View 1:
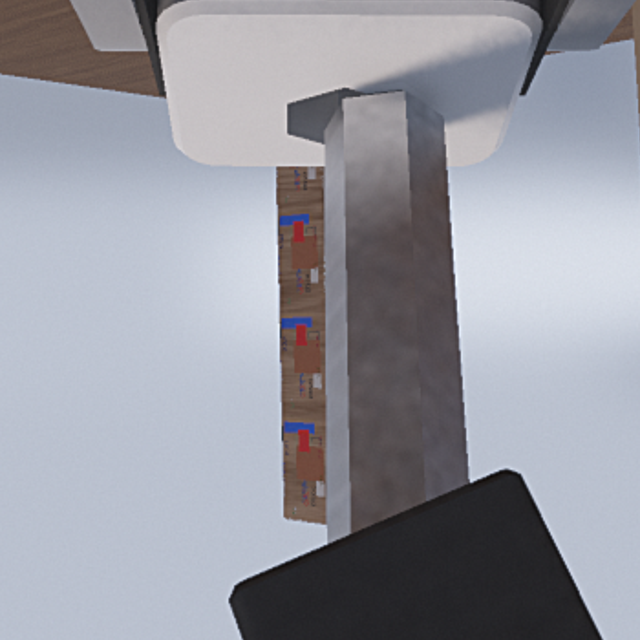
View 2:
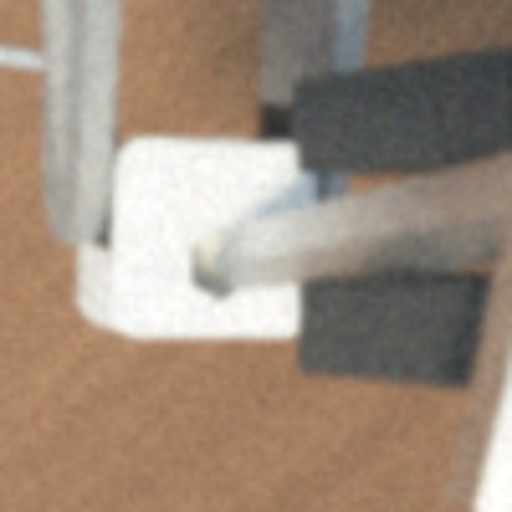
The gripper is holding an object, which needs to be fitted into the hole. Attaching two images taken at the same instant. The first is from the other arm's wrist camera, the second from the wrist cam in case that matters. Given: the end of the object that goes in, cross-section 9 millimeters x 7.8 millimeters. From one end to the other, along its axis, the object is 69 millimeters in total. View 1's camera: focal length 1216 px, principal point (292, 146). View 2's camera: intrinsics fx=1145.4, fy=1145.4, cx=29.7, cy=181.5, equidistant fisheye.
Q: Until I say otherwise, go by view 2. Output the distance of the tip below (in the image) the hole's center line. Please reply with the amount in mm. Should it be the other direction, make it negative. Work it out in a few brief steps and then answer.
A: Tip at (246, 256), hole at (221, 264)
Gap along the axis ≈ 0.4 mm
Pushed straight in, it lands at (244, 256)
Its miss has a component of 9.6 px up in the image
Scale that way ≈ 8.39 px/mm
Offset = 9.6 / 8.39 = 1.1 mm
Final answer: -1.1
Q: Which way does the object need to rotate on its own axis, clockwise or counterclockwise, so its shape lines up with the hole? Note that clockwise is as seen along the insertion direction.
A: counterclockwise
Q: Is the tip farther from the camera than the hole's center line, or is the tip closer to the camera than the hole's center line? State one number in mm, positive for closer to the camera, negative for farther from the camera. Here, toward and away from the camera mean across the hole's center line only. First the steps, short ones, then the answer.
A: View 2: tip at (246, 256), hole at (221, 264)
View 1: tip at (383, 118), hole at (342, 119)
Let g be the gap along the axis, d the offset away from view 2's camera, and s the offset downward in view 2
s ≈ -1.1 mm
In view 2 it looks 2.9 mm out along the axis: 0.35 g + 0.94 d + 0.01 s = 2.9
In view 1 it looks 0.0 mm out along the axis: 0.87 g + 0.06 d + 0.48 s = 0.0
Solving: g = 0.4 mm, d = 2.9 mm
Final answer: -2.9
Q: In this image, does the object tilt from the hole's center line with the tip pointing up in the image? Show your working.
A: Tip at (246, 256)
50 mm back along its center line: (469, 215)
If it were straight, that would be at (475, 269)
The difference has a component of 54.1 px up in the image
At about 12.66 px/mm, that's 54.1 / 12.66 = 4.3 mm
Its rear end leans asin(4.3 / 50) = 5° that way, so its tip points down in the image
Final answer: no
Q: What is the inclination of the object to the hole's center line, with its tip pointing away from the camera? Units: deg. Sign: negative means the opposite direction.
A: 1
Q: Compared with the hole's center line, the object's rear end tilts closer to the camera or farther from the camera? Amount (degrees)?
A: closer, 1 deg
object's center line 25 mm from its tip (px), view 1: (395, 445)
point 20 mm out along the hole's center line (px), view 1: (348, 378)
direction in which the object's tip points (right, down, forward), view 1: [0.01, -0.84, 0.54]
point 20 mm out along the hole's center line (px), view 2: (289, 269)
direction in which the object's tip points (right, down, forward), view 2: [-0.18, 0.13, 0.98]
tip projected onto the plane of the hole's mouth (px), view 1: (382, 113)
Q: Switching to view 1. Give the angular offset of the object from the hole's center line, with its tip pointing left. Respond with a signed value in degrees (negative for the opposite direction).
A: 0
